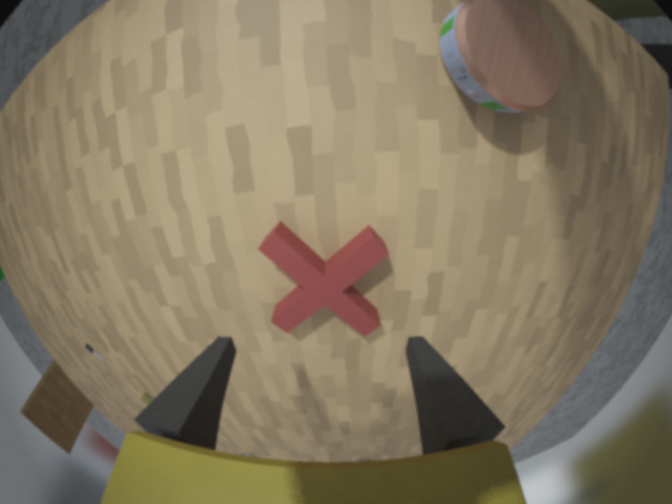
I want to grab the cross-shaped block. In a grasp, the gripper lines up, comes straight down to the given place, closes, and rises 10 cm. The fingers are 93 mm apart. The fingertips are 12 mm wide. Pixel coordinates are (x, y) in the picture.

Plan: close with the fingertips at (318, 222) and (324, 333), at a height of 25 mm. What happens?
The fingers miss it, and close on air.
